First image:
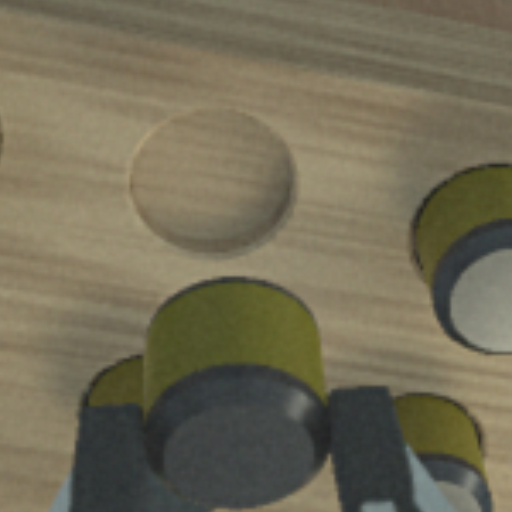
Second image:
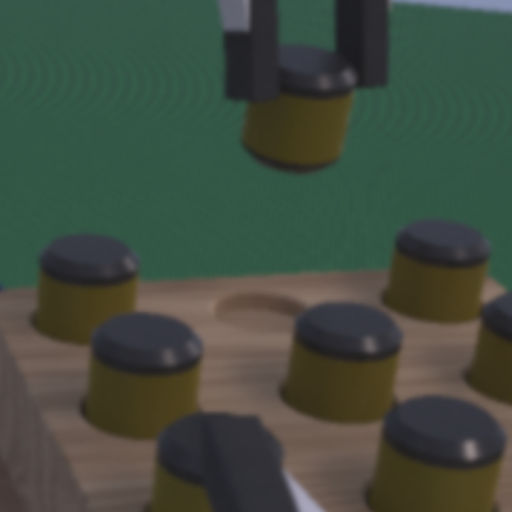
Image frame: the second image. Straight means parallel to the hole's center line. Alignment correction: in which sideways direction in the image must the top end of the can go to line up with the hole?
Left
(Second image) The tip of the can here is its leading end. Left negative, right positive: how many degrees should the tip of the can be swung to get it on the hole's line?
3.3°
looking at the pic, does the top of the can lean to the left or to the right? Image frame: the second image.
right
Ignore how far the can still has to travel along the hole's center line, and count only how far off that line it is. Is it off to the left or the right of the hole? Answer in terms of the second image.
right
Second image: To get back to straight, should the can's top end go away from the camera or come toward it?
Away
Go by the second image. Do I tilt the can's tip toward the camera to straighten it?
Yes.
